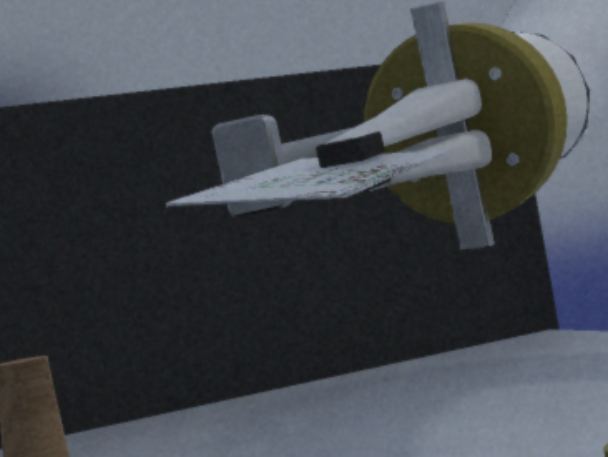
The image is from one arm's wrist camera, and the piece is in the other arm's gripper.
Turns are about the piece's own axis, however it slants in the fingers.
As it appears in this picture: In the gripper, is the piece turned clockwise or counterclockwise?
Clockwise
